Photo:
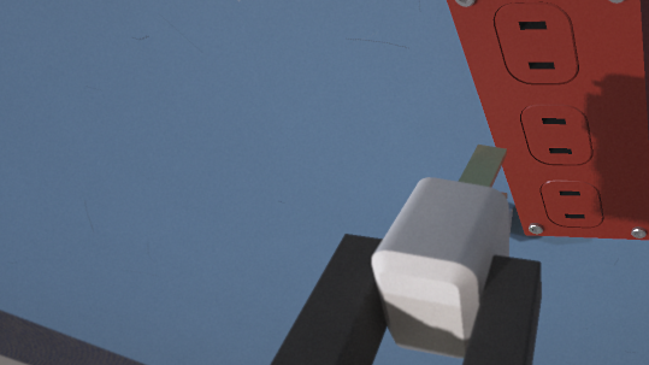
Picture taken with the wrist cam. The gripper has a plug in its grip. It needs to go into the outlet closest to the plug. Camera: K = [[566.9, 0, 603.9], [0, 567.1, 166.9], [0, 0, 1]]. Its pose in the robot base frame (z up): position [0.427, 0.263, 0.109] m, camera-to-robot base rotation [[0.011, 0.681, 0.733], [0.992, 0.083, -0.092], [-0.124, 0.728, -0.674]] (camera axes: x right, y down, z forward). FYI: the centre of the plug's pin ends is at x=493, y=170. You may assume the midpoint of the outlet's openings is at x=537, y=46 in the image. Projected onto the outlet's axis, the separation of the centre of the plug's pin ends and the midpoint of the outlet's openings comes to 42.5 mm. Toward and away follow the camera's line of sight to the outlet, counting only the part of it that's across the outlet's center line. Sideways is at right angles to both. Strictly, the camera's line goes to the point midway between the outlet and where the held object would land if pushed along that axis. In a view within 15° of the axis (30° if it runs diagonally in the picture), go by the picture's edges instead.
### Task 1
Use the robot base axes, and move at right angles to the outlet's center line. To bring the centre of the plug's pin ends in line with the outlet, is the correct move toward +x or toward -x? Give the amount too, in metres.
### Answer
-x, 0.0035 m

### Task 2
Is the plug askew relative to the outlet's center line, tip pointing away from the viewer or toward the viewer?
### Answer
away

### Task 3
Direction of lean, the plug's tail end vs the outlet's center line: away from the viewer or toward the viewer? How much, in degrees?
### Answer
toward, 8 degrees

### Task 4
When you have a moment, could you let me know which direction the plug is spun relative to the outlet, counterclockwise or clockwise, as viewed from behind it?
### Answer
Clockwise

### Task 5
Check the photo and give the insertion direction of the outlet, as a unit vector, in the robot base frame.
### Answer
[0.00, 0.00, -1.00]

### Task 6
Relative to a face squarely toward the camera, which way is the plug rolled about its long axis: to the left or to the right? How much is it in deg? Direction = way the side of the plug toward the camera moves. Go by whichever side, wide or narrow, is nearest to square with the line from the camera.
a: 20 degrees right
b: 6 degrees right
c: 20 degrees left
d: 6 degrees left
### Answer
c

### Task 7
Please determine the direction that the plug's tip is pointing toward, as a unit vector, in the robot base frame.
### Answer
[0.15, 0.02, -0.99]

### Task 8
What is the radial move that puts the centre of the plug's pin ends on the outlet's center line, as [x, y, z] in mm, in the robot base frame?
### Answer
[-3.5, 1.4, 0.0]

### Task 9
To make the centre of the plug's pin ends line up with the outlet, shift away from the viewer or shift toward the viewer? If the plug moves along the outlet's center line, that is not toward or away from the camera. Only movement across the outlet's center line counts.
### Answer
toward

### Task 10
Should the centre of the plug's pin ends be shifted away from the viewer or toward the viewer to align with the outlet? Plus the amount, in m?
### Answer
toward, 0.0037 m
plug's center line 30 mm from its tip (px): x=445, y=274
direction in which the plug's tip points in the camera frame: [0.14, -0.62, 0.77]
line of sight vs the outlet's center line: 38 degrees
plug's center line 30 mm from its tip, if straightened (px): x=452, y=289
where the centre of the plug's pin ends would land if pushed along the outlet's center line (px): x=533, y=56
